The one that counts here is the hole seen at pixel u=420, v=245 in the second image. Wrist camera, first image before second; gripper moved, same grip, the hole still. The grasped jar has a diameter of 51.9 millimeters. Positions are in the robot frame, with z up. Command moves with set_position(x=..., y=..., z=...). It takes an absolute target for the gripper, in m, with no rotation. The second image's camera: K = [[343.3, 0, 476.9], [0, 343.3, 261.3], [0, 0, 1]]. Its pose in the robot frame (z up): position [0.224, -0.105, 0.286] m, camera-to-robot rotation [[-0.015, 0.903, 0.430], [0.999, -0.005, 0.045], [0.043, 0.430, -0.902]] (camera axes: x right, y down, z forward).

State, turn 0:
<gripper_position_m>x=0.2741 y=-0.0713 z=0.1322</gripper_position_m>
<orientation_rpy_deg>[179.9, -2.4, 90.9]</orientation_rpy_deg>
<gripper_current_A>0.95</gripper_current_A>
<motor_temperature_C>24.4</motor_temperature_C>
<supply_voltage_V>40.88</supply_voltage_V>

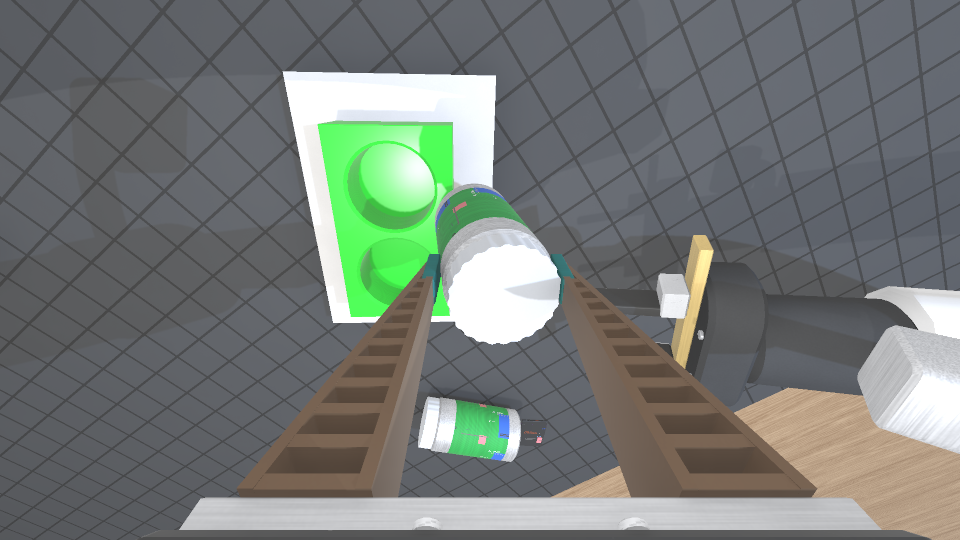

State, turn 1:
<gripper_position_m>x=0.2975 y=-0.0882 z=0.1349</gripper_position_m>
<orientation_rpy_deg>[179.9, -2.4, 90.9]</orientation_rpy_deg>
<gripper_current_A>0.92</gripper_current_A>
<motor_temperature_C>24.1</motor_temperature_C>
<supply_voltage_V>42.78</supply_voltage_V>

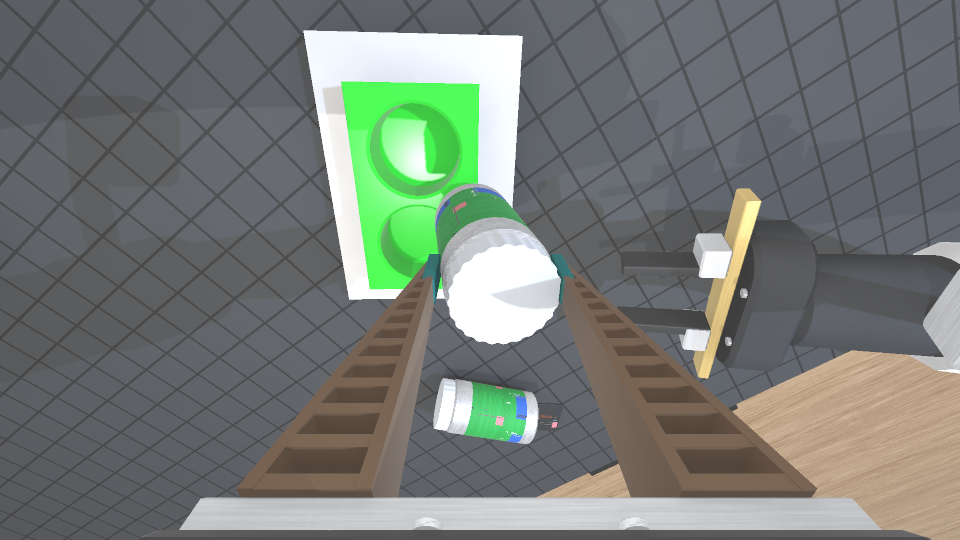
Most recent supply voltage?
42.78 V
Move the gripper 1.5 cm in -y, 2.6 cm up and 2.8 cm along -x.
set_position(x=0.2695, y=-0.1032, z=0.1609)
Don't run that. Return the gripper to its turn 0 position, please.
set_position(x=0.2741, y=-0.0713, z=0.1322)
